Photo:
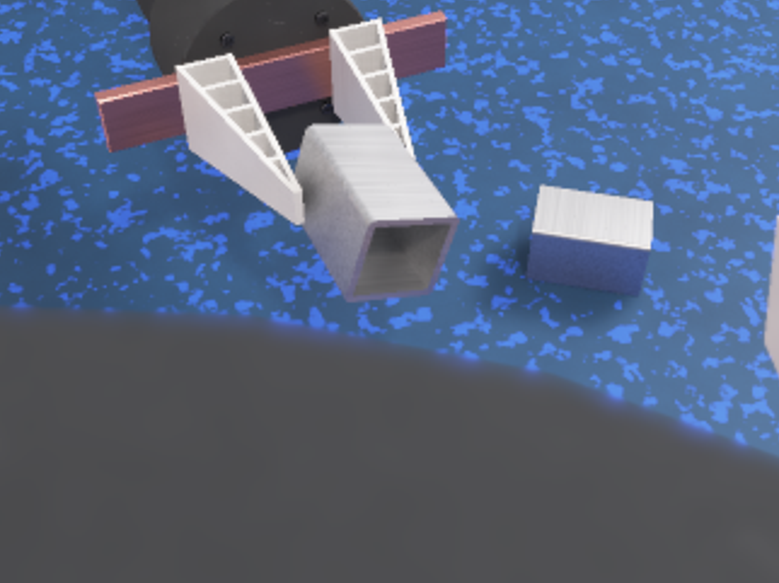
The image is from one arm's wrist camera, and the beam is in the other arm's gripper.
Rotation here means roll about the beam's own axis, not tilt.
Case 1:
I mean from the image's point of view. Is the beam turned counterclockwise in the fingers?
no
